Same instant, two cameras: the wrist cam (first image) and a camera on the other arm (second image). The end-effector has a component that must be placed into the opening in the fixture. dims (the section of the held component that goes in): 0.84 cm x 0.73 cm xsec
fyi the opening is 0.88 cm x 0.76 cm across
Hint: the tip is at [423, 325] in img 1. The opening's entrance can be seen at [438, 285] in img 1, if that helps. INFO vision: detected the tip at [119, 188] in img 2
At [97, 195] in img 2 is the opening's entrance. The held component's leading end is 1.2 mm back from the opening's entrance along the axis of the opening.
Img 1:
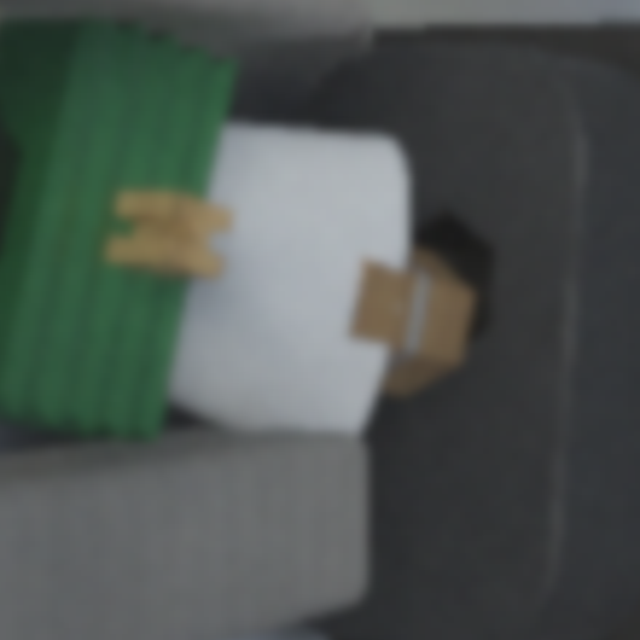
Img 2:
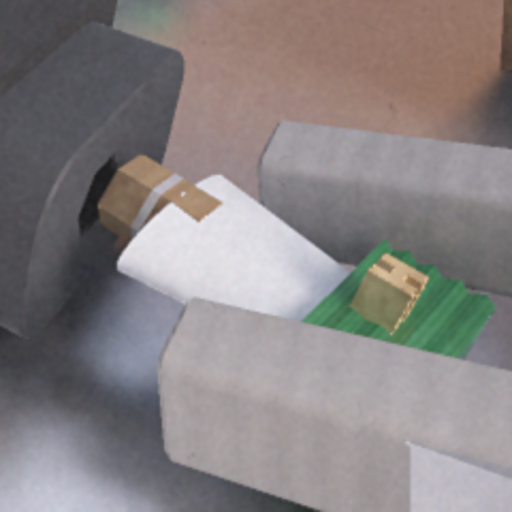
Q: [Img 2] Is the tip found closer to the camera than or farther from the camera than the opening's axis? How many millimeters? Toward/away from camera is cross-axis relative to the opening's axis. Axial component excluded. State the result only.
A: 1.8 mm farther
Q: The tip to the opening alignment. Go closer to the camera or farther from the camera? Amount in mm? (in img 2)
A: 1.8 mm closer
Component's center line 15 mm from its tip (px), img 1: [229, 269]
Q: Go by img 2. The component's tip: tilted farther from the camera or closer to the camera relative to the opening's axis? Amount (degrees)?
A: 4.5° farther
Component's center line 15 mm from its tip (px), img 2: [262, 278]
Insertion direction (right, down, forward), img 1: [0.50, 0.07, 0.86]
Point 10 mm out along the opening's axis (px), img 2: [198, 240]
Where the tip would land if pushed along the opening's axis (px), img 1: [437, 326]
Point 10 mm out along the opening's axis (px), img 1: [320, 275]
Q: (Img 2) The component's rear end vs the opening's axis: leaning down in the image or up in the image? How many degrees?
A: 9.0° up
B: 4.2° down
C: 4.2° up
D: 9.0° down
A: D
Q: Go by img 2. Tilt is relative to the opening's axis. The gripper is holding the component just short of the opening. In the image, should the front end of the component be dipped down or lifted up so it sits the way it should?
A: down
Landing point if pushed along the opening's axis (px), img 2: [108, 183]
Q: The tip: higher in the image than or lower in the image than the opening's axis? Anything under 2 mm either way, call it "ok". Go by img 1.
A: Lower
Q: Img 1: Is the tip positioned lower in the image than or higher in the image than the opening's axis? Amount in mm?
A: 2.4 mm lower
